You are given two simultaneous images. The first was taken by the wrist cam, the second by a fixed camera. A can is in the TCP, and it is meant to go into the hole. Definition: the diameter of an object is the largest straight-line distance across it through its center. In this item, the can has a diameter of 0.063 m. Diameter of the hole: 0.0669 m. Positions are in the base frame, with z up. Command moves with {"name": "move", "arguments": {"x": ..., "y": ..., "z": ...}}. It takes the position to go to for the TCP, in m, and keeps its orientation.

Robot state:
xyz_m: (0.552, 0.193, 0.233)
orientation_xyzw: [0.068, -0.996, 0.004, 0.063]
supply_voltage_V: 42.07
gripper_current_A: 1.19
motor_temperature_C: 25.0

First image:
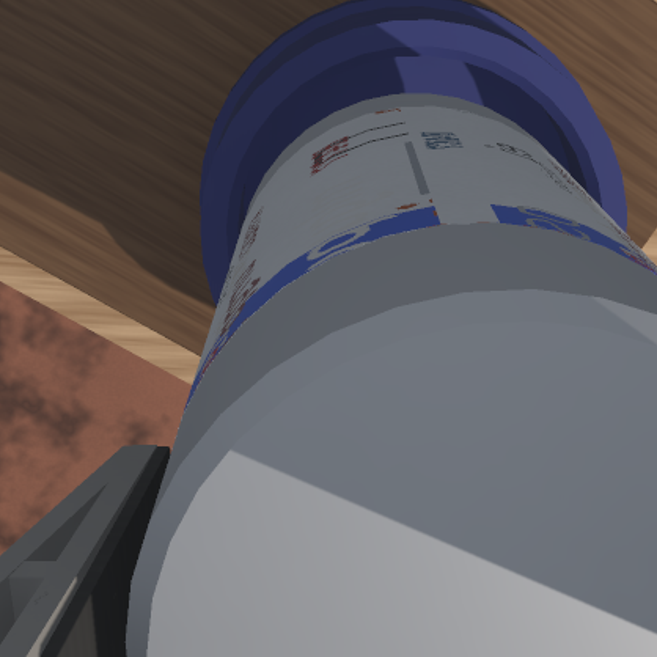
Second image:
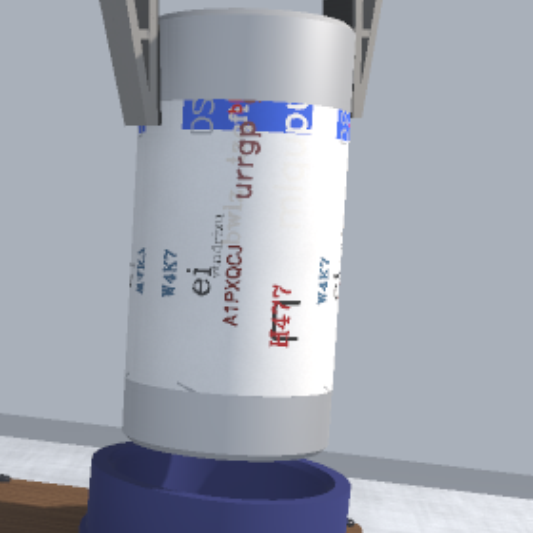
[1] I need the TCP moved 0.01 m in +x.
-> {"name": "move", "arguments": {"x": 0.562, "y": 0.193, "z": 0.233}}
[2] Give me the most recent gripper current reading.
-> 1.19 A
